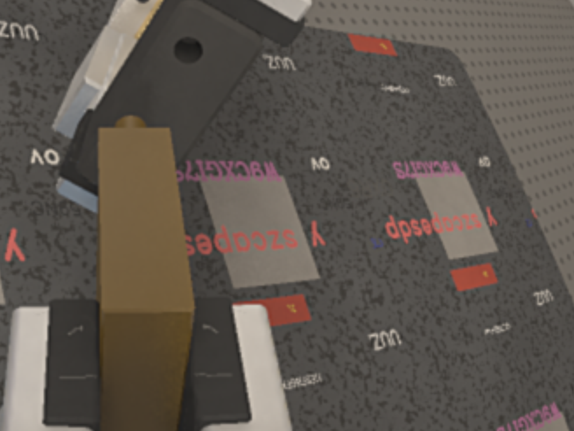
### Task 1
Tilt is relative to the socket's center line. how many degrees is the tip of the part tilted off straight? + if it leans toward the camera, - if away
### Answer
+3°
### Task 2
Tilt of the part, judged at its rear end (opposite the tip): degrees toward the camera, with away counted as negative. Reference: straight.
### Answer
-3°
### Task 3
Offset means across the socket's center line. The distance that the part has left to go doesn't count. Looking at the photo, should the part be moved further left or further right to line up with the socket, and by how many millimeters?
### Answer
Further right, 2.1 mm
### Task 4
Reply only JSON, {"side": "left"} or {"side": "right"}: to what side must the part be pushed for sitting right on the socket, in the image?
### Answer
{"side": "right"}
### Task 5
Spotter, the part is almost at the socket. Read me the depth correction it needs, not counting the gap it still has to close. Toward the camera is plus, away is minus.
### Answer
+5.8 mm
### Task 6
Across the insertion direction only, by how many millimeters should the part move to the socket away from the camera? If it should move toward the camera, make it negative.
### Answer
-5.8 mm
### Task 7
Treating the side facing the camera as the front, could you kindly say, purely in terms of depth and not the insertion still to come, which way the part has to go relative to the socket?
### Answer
Toward the front
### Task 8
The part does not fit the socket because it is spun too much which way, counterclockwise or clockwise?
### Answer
counterclockwise
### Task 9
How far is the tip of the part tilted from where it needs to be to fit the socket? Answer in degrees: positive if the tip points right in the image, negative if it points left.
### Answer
-9°
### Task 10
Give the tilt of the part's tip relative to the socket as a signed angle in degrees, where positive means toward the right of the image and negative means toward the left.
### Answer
-9°
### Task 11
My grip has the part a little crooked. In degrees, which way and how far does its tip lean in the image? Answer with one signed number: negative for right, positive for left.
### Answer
9°
